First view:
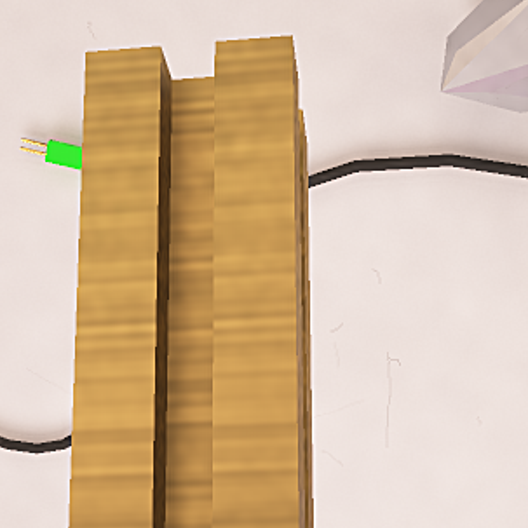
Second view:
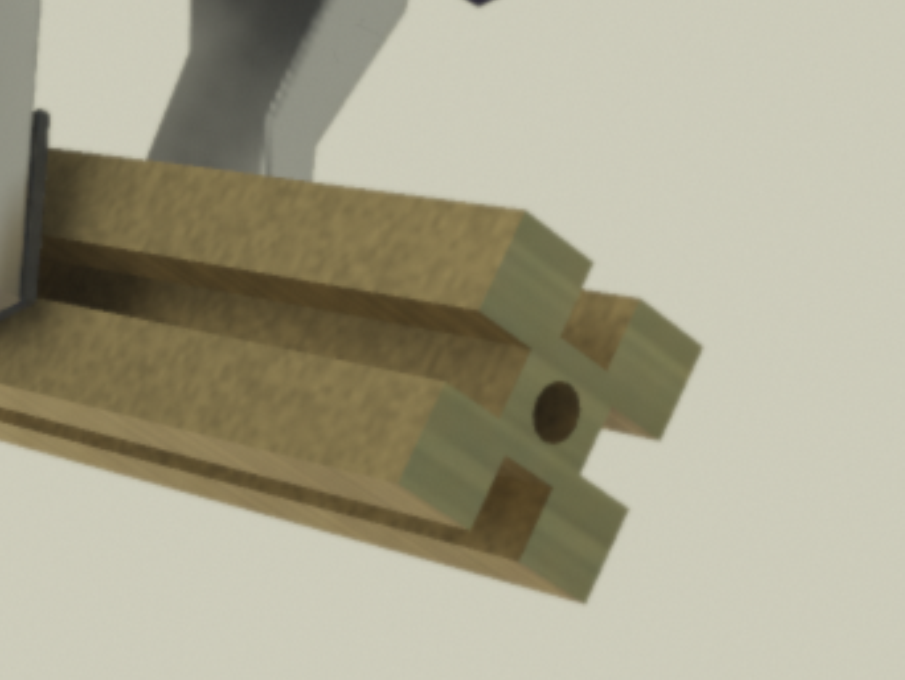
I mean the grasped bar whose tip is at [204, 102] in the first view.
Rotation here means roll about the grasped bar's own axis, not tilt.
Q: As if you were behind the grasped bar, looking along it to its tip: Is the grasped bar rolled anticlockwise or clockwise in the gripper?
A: Anticlockwise
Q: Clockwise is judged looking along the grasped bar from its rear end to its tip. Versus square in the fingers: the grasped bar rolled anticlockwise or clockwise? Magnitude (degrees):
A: 7° anticlockwise
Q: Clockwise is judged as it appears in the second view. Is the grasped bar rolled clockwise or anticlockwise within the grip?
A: Clockwise
